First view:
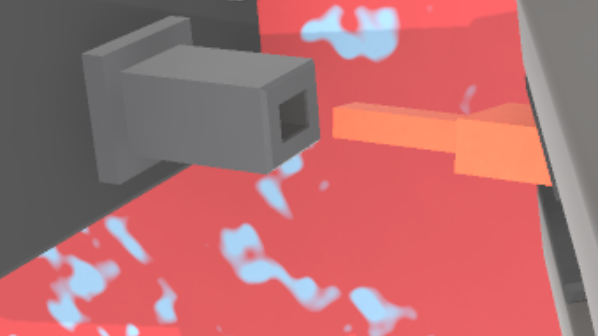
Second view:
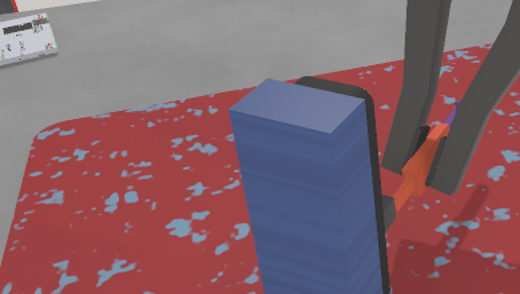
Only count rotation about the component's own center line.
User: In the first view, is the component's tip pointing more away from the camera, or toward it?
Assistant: Away

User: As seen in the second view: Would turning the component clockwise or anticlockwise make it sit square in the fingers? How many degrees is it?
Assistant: Clockwise, 22°
